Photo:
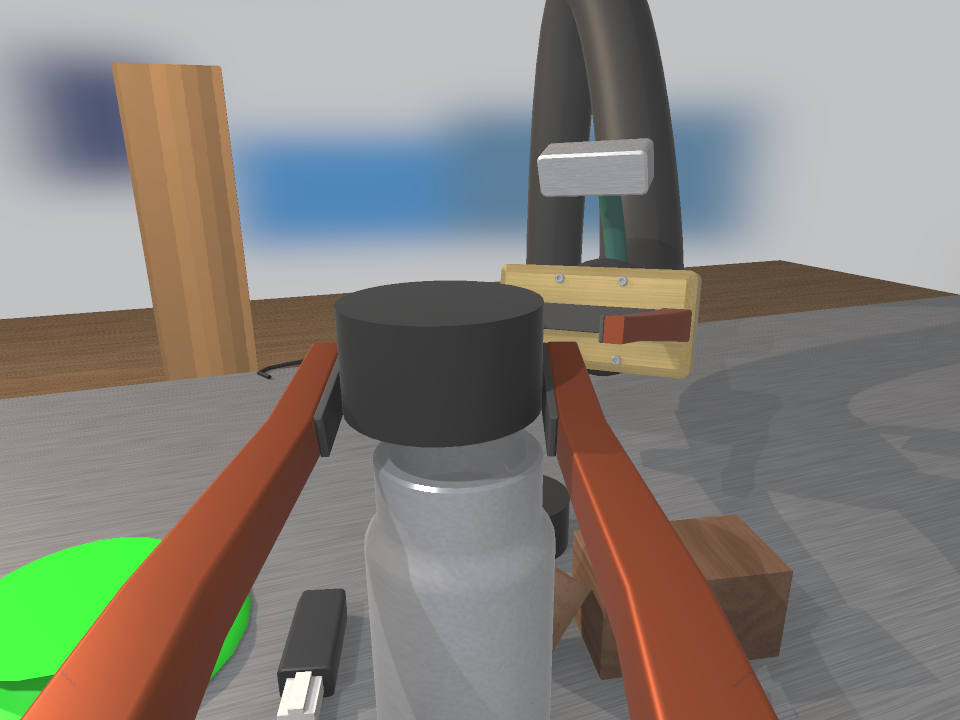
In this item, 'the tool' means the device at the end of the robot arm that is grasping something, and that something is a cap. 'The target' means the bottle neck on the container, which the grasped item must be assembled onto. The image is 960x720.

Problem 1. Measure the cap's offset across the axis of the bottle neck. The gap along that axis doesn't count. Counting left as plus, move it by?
-3.2 mm
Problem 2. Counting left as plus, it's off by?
3.2 mm
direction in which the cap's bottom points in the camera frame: [0.01, 0.95, 0.31]
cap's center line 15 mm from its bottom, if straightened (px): [441, 340]
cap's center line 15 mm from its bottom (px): [441, 340]
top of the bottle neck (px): [458, 447]
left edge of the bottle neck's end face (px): [376, 450]
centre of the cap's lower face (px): [443, 405]
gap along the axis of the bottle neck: 9.7 mm
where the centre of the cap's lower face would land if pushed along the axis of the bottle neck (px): [444, 444]
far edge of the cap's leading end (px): [443, 373]
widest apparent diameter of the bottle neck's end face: 163 px
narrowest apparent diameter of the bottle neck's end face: 72 px
